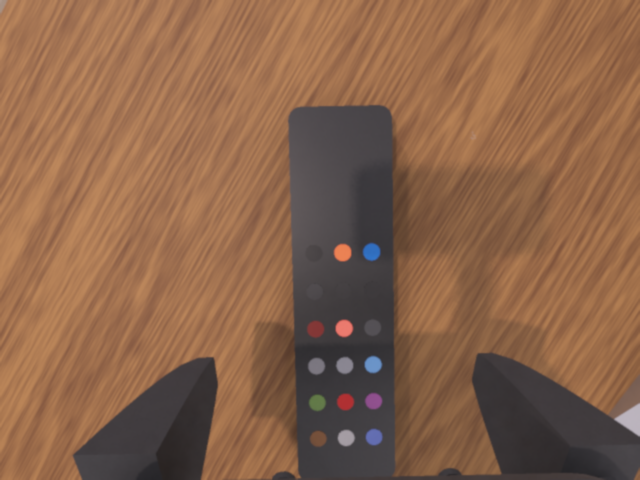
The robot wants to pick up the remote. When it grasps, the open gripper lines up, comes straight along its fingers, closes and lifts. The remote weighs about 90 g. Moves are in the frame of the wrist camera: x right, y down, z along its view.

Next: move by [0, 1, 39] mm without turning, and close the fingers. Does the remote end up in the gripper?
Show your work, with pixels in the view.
Open fingertips: [240, 344] and [440, 341]
Their height above the table: 8 mm
Way in: clear.
The fingers overlap it by 12 mm from their tips.
Width at the pads: 41 mm
Once gripped, the pads press on it head-on.
Weight: about 90 g
Center of mass: [342, 295]
The pads can hold that.
Answer: Yes
